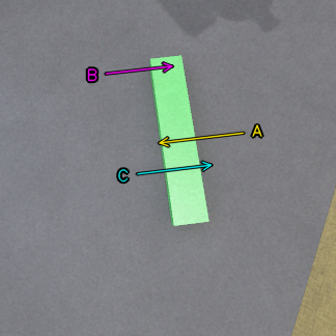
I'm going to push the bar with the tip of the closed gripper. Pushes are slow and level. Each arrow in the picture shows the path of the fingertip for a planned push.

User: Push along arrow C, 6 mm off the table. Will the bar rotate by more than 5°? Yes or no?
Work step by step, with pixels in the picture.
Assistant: The push goes from (137, 173) to (210, 165).
In the picture, it goes mostly right.
The center of mass is at (176, 137).
The push's line passes below the center of mass.
Pushing right, below the center of mass, turns it counterclockwise.
Answer: Yes
